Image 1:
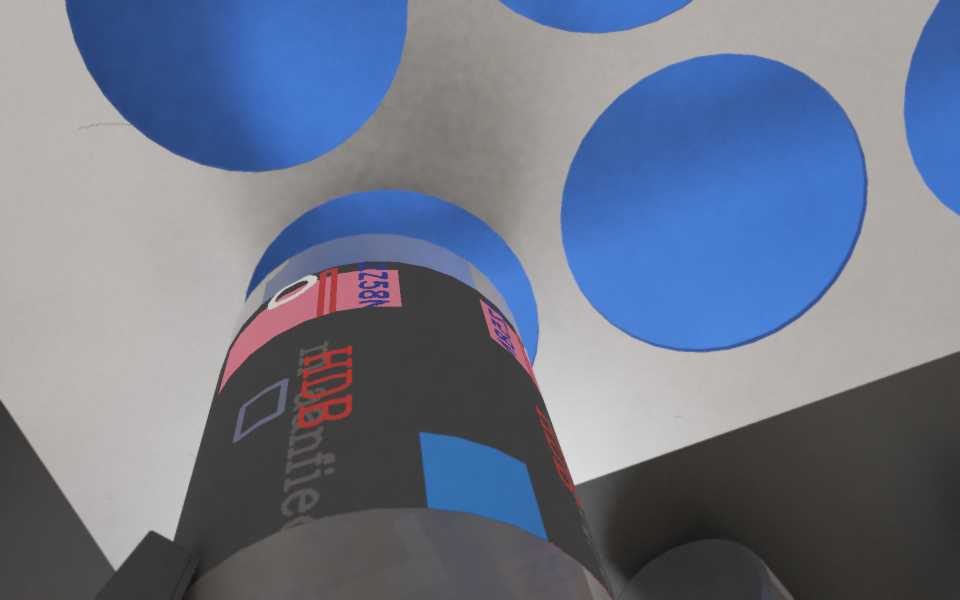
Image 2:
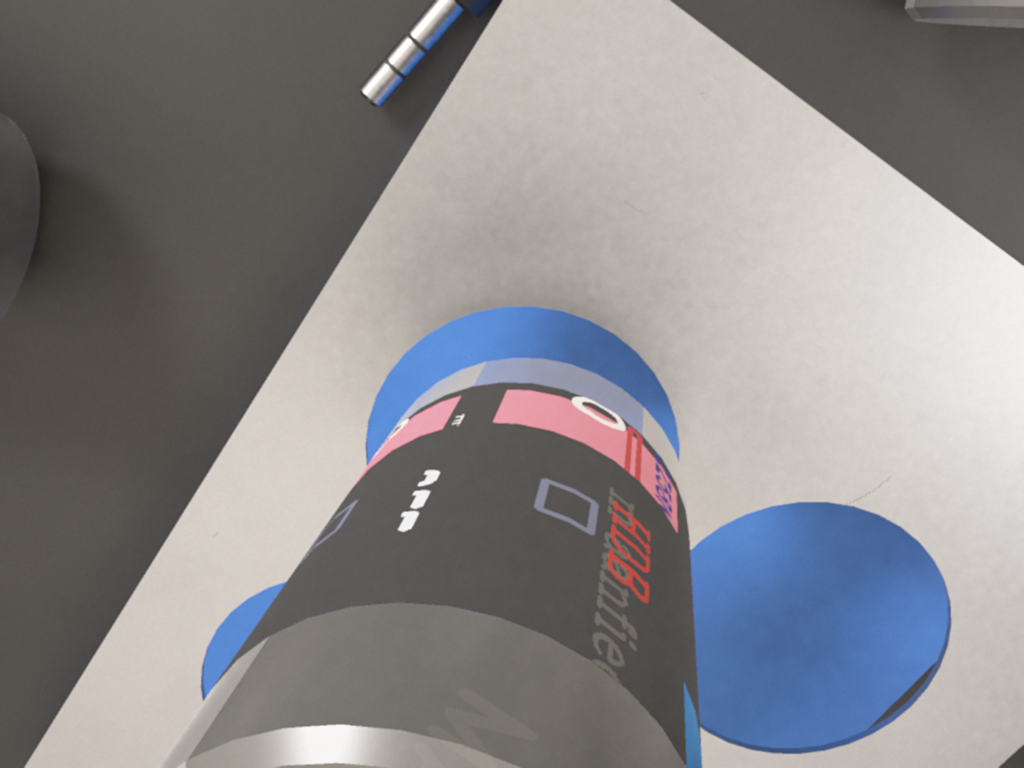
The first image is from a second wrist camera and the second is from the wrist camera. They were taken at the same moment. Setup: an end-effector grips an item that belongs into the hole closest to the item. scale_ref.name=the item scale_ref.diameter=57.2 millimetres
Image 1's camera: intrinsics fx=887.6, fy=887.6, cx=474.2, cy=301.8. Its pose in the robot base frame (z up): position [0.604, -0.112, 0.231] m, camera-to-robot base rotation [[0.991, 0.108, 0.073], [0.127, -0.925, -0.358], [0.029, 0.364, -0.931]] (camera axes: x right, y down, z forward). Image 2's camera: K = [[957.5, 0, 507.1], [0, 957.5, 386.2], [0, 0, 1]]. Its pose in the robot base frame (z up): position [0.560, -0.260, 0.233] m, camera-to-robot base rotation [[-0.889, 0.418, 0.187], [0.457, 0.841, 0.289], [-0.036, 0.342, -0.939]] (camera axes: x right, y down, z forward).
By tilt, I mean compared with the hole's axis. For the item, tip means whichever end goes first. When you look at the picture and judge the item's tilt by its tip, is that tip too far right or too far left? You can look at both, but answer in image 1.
The tip is too far left.

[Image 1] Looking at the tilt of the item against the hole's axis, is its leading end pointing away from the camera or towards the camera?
Towards

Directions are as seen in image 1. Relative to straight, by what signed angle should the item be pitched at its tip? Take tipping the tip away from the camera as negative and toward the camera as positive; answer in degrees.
-3°

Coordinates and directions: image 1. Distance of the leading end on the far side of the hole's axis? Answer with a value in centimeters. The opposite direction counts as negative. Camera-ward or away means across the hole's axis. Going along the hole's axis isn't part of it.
-0.10

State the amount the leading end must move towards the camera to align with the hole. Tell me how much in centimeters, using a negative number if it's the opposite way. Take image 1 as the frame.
-0.10

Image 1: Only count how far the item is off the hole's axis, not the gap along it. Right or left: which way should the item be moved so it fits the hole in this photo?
right

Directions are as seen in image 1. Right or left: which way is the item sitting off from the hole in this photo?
left
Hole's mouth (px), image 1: [391, 333]
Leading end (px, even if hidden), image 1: [377, 365]
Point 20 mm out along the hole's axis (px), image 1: [385, 374]
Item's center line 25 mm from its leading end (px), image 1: [380, 436]
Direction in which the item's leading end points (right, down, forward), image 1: [-0.12, -0.42, 0.90]
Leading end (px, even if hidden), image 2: [531, 500]
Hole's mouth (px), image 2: [521, 458]
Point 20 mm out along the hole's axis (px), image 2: [519, 502]
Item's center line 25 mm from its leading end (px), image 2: [511, 568]
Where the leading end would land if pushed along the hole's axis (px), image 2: [532, 458]
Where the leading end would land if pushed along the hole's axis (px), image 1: [383, 328]
